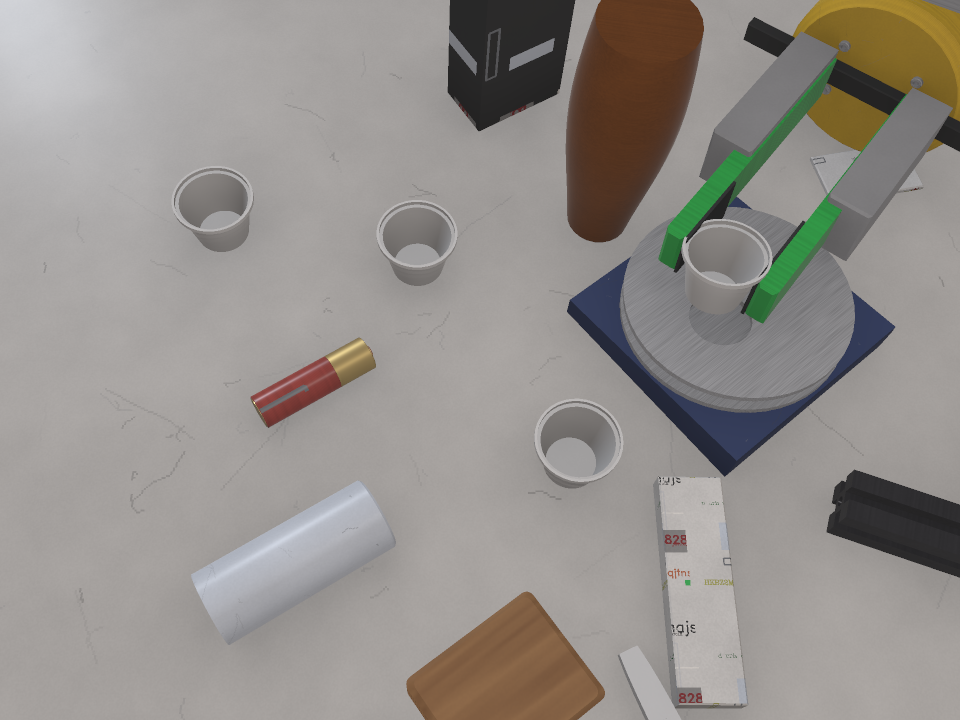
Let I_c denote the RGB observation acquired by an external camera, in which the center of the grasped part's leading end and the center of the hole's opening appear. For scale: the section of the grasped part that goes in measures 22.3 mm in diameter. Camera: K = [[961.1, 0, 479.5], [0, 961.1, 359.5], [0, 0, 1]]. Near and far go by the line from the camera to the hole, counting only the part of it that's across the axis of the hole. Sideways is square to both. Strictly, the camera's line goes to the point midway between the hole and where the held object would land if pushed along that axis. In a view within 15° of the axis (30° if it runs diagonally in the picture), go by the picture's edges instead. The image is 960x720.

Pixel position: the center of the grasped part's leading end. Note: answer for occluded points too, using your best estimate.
(713,292)

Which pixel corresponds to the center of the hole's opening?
(720,318)

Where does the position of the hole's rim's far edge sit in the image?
(729,294)

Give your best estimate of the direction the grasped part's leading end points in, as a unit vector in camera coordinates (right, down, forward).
[-0.02, 0.58, 0.82]

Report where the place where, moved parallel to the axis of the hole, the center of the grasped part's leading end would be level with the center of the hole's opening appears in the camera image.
(708,304)

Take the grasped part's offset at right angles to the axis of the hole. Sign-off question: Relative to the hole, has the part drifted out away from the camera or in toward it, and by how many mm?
Out away from the camera, 4 mm

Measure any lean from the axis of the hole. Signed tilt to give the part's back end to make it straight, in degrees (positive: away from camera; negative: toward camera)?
-5°

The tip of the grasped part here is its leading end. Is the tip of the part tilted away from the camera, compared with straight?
No

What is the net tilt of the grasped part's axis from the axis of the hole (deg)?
6
